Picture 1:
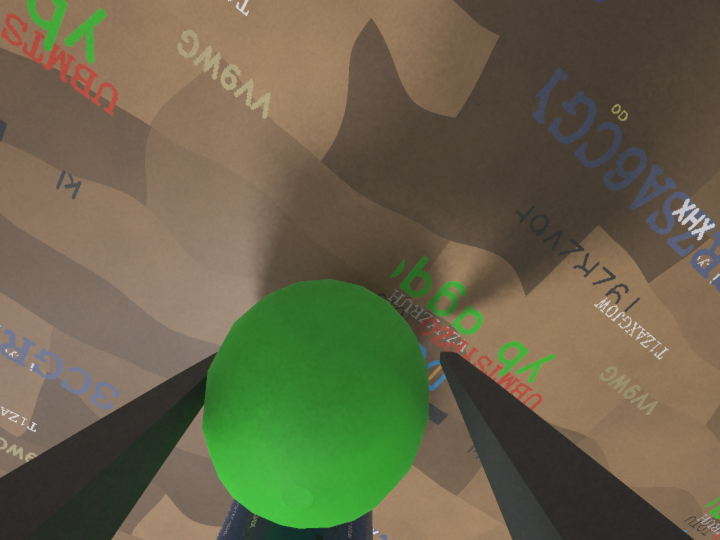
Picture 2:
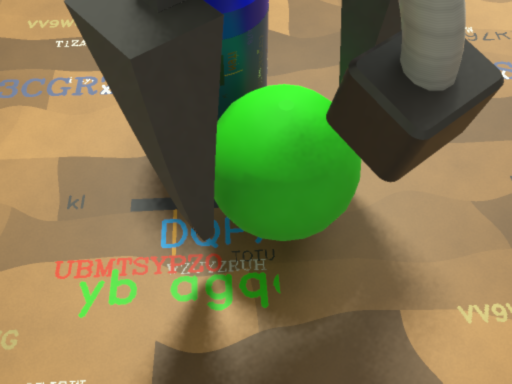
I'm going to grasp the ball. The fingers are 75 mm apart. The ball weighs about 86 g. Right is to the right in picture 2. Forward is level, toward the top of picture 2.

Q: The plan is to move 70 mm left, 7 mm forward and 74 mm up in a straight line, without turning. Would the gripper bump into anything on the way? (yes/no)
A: yes
